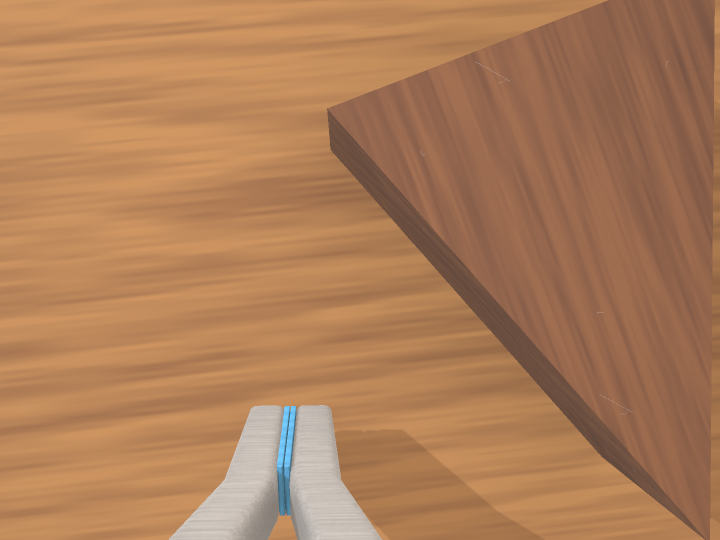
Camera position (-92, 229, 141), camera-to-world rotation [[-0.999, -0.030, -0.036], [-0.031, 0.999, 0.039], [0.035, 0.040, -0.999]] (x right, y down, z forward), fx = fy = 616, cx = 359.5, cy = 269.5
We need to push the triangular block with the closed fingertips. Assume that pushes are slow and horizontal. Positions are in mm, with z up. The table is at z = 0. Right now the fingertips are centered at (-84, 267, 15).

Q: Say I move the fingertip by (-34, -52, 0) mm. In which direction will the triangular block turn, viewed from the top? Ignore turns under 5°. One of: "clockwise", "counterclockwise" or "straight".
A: clockwise

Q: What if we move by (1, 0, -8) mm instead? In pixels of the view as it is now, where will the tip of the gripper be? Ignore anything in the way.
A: (288, 418)

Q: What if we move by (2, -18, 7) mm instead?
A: (280, 349)

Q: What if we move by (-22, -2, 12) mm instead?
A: (403, 438)
